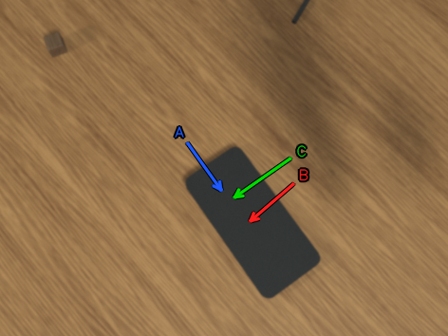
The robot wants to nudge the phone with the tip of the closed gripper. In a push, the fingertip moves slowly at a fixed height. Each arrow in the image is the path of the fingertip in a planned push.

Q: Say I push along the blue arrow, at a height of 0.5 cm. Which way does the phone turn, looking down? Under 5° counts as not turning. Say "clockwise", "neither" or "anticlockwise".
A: neither
